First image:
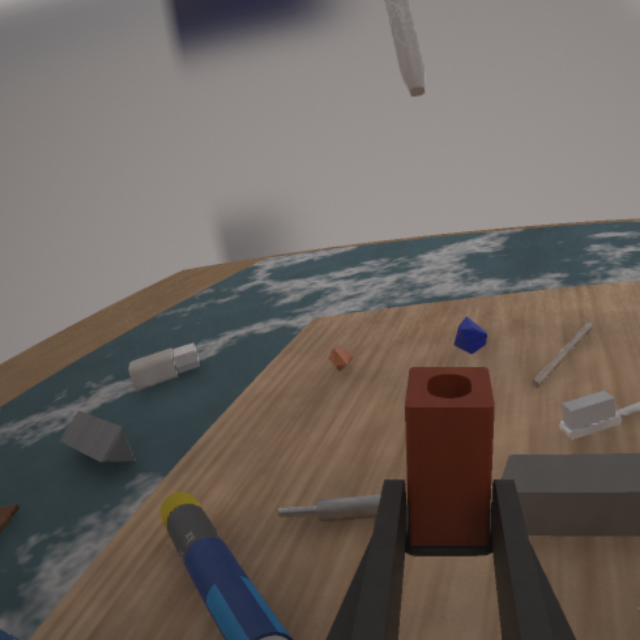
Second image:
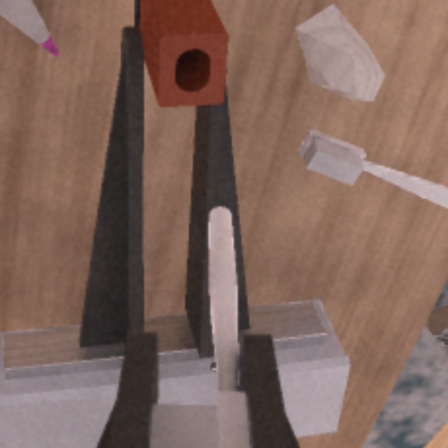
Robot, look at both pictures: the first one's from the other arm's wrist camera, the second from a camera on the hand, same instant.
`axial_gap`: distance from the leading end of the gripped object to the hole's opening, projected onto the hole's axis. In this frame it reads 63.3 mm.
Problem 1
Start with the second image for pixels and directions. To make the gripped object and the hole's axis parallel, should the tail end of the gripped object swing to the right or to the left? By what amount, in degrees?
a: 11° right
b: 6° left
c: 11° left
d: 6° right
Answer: d
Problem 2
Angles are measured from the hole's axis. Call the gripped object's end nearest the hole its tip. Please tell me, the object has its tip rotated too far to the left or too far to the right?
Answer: Too far to the right.
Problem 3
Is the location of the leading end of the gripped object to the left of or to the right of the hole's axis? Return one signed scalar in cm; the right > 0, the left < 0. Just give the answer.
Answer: -0.63
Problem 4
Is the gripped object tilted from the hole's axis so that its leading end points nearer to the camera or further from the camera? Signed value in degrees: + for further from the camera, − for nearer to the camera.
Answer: 20
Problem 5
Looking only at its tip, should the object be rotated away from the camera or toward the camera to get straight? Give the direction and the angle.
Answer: Toward the camera, 20°
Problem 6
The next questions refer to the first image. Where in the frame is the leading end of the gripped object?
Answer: (417,91)
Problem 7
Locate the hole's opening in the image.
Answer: (449,385)
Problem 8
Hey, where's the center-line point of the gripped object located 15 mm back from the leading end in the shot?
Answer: (402,27)
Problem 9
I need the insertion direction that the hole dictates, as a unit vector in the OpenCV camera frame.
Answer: [0.00, 0.92, 0.40]
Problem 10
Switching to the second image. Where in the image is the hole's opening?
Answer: (192,70)
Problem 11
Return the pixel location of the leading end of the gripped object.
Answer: (219,218)
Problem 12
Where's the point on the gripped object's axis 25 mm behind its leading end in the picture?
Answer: (222,266)
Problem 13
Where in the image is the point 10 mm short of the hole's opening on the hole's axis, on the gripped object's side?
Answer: (200,89)
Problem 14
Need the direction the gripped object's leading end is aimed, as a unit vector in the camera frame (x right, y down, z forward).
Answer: [-0.02, -0.36, 0.93]
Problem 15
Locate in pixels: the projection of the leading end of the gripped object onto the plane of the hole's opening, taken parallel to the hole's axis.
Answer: (169,74)
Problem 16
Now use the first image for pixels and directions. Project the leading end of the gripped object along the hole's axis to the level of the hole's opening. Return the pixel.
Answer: (420,387)
